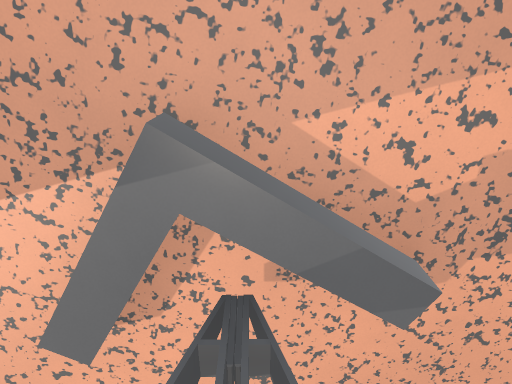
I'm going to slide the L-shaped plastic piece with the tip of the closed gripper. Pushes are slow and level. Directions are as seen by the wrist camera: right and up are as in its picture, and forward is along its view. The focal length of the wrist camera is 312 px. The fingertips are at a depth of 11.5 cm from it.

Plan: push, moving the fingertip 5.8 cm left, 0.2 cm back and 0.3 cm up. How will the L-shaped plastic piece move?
It slides, and turns clockwise by about 15° (seen from above).

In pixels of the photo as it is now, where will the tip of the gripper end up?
[78, 298]

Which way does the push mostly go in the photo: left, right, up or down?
left

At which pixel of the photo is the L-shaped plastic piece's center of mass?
[216, 244]

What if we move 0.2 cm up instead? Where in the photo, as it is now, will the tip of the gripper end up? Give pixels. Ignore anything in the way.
[237, 299]
